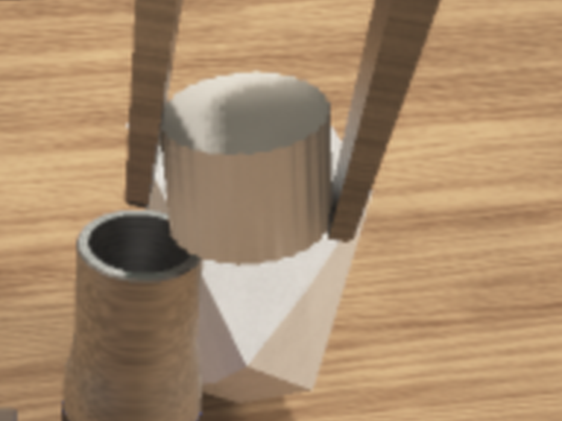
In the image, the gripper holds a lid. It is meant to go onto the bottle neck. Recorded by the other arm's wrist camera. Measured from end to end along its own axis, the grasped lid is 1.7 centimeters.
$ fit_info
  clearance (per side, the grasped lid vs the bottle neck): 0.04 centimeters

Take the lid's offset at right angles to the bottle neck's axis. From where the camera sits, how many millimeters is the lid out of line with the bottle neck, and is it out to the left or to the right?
15.2 mm, to the right

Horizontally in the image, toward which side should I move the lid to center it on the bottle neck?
The left.

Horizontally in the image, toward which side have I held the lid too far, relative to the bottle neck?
The right.

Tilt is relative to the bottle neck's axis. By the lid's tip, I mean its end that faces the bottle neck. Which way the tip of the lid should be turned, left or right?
It should be turned to the left.

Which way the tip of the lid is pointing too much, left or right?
It points too much to the right.
